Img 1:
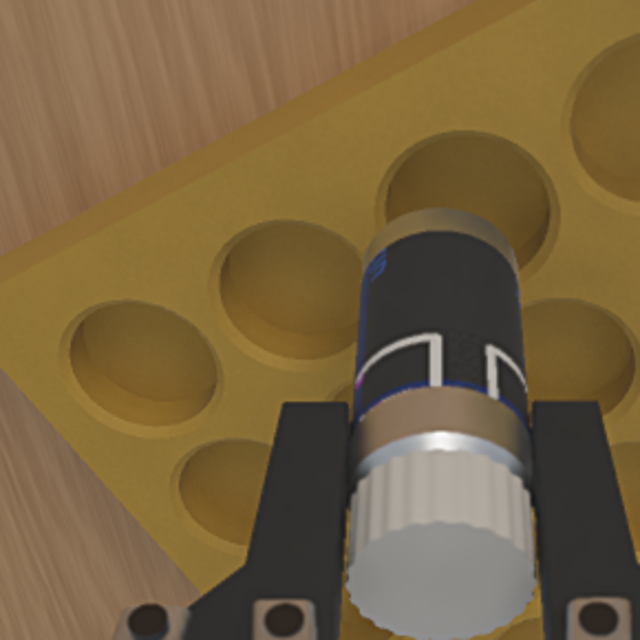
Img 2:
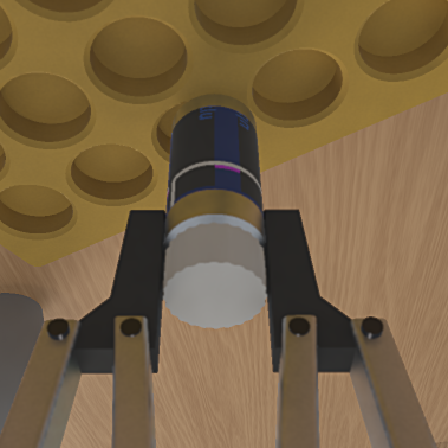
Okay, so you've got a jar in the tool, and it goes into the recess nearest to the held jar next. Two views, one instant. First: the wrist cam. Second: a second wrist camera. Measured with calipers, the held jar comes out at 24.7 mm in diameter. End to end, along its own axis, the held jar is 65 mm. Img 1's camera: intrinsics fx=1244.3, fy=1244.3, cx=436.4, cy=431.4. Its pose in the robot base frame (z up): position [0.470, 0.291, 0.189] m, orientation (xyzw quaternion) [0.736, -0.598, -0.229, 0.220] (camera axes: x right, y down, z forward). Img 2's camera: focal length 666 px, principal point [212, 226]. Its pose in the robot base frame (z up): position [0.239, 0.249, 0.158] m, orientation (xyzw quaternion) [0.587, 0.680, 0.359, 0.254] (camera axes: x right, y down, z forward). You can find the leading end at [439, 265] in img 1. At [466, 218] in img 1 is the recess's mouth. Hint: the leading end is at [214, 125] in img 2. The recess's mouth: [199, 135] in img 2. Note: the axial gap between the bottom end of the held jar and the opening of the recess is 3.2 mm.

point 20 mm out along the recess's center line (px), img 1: [459, 281]
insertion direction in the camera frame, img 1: [0.07, -0.60, 0.80]
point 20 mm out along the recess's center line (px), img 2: [204, 185]
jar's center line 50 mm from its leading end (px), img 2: [214, 249]
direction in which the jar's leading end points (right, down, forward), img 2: [0.00, -0.70, 0.71]
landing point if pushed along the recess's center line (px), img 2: [213, 118]
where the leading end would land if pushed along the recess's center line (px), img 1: [441, 255]
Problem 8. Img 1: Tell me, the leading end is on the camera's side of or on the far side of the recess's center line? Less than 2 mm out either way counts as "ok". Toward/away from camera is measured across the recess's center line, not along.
far side
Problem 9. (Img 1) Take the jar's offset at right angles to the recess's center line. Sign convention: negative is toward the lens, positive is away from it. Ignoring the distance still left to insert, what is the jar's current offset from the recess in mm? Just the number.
7
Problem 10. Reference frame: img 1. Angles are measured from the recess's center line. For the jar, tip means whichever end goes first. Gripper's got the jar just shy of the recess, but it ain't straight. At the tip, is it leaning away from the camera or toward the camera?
Toward
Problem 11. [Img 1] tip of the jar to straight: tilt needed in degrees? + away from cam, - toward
+7°
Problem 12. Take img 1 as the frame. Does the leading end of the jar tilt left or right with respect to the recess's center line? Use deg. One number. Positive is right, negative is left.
-5
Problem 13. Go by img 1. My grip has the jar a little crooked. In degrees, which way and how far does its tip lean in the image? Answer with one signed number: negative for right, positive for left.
5°
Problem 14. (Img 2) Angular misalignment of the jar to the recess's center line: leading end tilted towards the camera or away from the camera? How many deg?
away, 8 degrees
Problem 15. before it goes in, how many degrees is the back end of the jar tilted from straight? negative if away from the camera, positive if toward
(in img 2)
+8°
